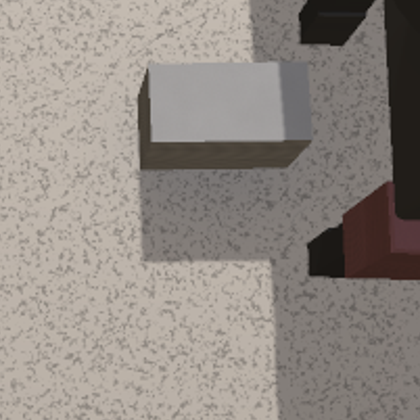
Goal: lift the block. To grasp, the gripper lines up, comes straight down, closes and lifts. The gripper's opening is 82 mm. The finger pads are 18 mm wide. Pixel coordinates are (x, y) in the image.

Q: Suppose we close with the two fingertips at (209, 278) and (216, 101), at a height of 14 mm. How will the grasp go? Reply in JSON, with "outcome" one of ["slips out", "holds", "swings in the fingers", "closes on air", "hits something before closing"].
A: {"outcome": "hits something before closing"}
